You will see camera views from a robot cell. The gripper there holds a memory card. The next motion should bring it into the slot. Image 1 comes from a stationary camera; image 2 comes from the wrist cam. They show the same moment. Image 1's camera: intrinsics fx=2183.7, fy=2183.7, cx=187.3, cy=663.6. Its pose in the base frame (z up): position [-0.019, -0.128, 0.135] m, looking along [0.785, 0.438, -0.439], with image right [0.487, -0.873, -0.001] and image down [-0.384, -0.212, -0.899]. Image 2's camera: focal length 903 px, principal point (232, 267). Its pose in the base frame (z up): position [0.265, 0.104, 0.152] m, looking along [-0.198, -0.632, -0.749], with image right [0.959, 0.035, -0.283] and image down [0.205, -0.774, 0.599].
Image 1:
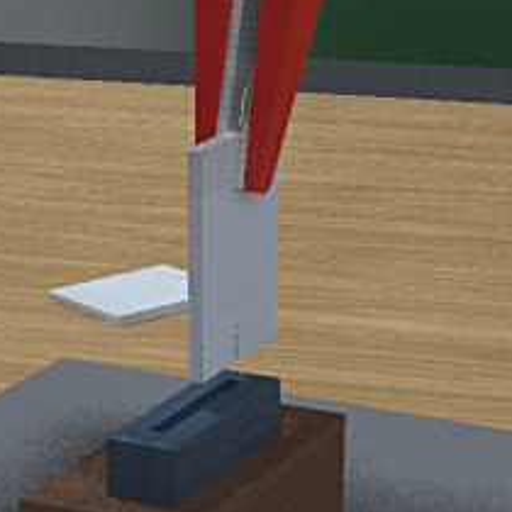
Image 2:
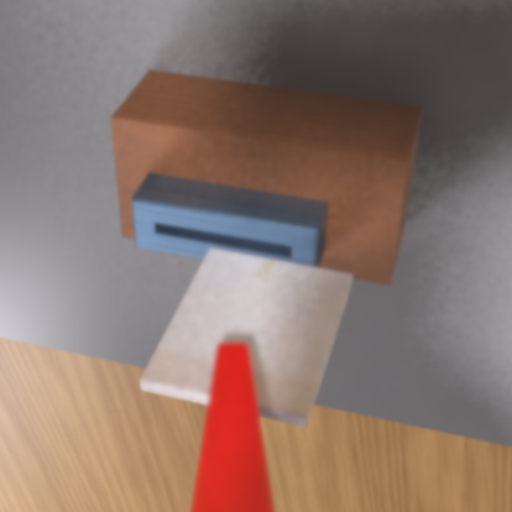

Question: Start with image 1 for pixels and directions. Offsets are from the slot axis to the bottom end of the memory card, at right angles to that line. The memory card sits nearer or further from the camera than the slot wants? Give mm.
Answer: Further, 9.8 mm.
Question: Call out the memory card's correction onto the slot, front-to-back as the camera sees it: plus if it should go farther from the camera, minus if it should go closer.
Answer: -9.8 mm
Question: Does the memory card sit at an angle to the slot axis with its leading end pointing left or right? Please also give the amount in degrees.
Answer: right, 0.2°
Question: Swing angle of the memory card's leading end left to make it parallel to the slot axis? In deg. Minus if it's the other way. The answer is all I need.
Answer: 0.2
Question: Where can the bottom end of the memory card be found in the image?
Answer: (234, 358)
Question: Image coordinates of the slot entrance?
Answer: (196, 405)
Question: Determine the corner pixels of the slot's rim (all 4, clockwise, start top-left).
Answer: (147, 430), (227, 378), (243, 381), (163, 433)
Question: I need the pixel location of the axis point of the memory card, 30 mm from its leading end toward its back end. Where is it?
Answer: (234, 145)
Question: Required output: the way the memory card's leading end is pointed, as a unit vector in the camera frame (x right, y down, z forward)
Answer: [0.01, 0.90, 0.45]
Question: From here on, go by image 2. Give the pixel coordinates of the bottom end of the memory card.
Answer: (280, 265)
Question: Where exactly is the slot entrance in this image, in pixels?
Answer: (222, 239)
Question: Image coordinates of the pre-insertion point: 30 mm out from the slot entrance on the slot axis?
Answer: (161, 359)
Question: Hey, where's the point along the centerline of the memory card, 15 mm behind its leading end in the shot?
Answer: (255, 324)
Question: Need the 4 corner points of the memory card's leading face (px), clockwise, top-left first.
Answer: (210, 247), (352, 273), (351, 283), (210, 257)
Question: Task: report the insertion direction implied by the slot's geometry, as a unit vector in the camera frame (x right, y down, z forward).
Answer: [0.28, -0.60, 0.75]
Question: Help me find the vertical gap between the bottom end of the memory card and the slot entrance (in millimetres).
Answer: 3.5 mm
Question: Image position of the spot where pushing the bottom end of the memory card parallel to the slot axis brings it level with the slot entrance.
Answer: (285, 252)
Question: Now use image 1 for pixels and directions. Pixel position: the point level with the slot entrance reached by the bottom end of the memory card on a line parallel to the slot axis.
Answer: (233, 382)
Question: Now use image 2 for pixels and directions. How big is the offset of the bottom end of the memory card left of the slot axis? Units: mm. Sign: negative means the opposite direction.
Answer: -10.6
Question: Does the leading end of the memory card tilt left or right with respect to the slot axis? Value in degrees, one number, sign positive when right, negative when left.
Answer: 0.4
